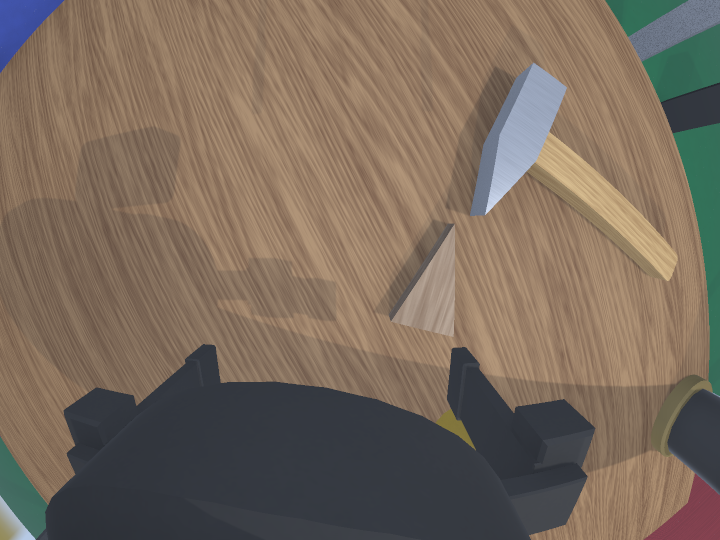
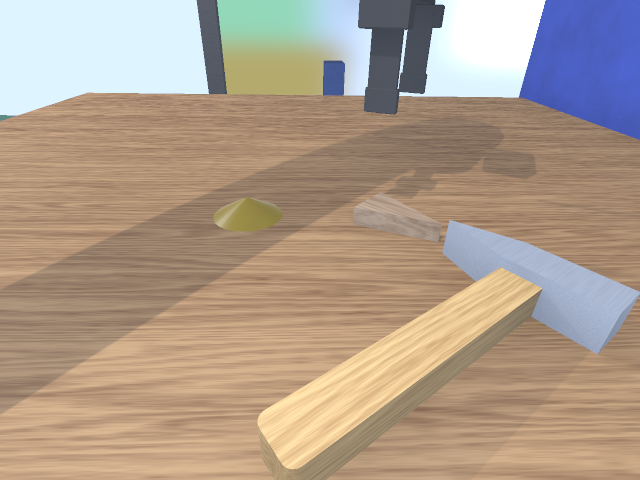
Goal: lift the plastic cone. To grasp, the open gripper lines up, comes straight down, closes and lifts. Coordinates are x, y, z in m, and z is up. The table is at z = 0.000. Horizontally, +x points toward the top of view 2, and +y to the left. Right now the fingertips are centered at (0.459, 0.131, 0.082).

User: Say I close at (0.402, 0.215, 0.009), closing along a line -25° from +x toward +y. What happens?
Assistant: The fingers miss it, and close on air.
